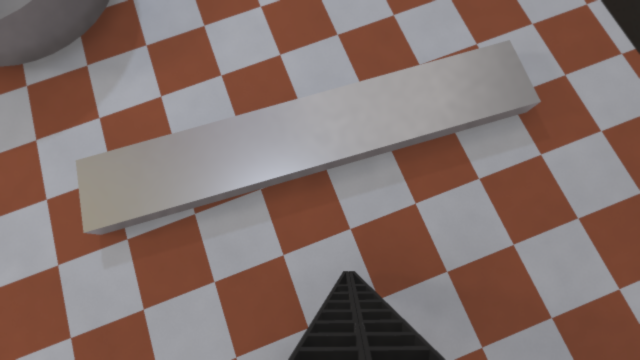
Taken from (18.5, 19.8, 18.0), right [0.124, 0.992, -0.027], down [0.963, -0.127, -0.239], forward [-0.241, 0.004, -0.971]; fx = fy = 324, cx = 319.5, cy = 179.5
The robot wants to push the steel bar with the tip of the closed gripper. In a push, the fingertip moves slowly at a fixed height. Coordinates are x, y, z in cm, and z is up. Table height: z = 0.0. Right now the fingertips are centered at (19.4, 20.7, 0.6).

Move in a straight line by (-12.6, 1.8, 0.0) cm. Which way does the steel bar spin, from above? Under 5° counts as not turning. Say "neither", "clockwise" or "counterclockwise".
counterclockwise
